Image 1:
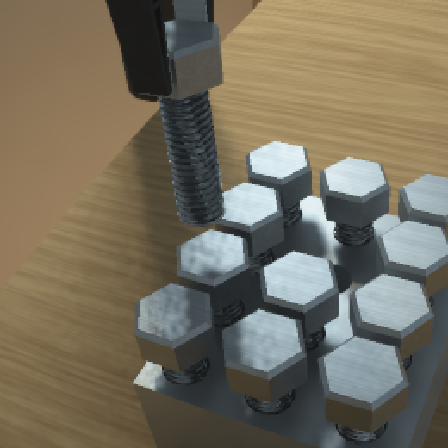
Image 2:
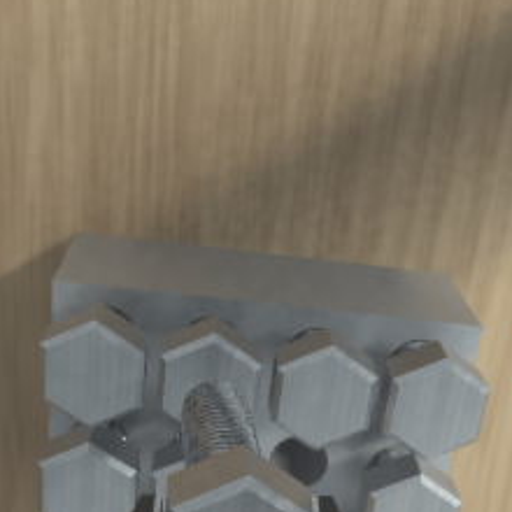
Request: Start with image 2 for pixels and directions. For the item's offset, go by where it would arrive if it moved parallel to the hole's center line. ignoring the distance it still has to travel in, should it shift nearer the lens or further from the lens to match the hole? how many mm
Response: further from the lens, 39 mm

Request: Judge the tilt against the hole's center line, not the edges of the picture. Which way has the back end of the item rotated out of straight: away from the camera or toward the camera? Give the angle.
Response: Toward the camera, 2°

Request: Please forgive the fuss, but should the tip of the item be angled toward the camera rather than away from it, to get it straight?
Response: Yes

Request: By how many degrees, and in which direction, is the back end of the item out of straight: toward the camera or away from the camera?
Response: 2°, toward the camera

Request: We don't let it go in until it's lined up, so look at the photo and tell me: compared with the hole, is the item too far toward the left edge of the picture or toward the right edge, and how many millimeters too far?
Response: Toward the left edge, 20 mm

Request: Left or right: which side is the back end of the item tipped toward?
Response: Right

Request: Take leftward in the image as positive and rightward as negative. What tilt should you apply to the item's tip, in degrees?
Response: -4°
